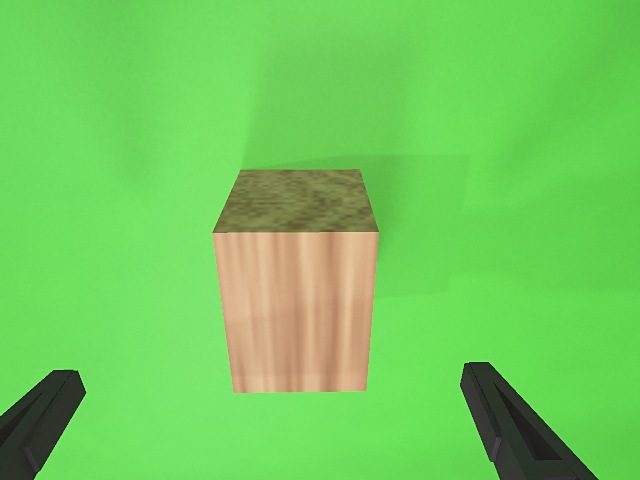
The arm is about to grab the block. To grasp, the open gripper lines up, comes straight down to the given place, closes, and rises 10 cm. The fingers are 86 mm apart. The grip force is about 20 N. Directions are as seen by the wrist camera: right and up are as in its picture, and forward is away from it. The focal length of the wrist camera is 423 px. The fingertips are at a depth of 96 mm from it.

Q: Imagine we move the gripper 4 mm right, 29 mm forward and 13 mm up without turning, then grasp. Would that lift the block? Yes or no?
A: Yes

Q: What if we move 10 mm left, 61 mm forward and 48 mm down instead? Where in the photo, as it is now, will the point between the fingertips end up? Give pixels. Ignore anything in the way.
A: [263, 454]

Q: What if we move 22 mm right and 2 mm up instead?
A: [367, 366]

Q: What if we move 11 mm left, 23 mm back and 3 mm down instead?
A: [192, 439]

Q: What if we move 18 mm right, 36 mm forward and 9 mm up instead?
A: [342, 310]

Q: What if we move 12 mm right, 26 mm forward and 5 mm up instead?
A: [324, 329]
